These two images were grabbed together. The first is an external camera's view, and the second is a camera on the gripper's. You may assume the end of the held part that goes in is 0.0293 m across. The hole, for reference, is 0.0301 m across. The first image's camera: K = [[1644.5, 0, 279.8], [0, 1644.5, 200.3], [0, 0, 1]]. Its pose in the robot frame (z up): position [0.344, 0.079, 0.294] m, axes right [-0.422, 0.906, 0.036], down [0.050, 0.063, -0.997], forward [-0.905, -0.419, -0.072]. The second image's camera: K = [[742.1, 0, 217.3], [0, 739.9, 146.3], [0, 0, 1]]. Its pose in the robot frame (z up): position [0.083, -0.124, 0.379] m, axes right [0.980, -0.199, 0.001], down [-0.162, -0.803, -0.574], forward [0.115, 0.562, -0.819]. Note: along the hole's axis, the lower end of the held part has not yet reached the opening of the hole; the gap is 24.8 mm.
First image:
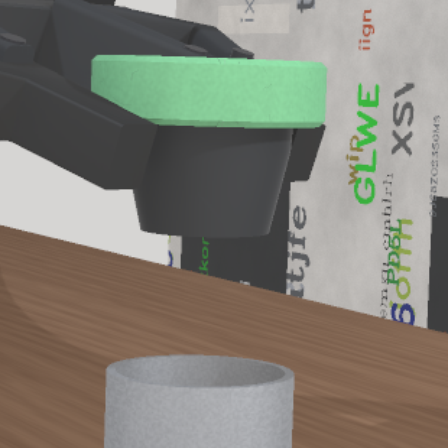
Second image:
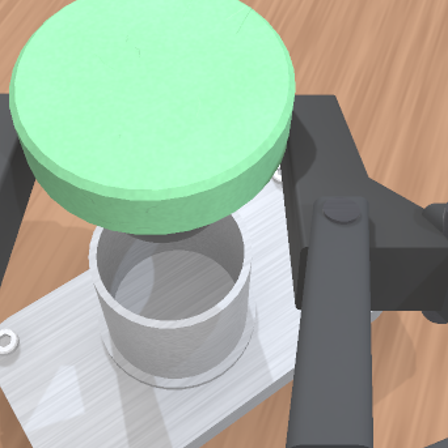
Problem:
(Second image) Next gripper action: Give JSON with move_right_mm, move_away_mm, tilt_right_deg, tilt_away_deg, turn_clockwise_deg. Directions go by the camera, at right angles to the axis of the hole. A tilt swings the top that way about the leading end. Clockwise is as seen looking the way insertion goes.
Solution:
{"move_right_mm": -0.1, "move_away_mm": 0.0, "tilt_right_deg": 0, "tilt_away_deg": 0, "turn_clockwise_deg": 0}
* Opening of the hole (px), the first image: [200, 370]
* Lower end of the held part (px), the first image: [204, 231]
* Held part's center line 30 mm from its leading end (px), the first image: [209, 60]
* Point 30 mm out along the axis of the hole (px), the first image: [206, 201]
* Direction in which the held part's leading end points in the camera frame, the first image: [-0.03, 1.00, 0.08]
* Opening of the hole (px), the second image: [170, 250]
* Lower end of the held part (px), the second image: [163, 186]
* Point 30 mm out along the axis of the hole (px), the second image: [161, 170]
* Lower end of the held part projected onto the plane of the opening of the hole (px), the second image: [171, 250]
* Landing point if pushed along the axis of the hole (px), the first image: [200, 370]
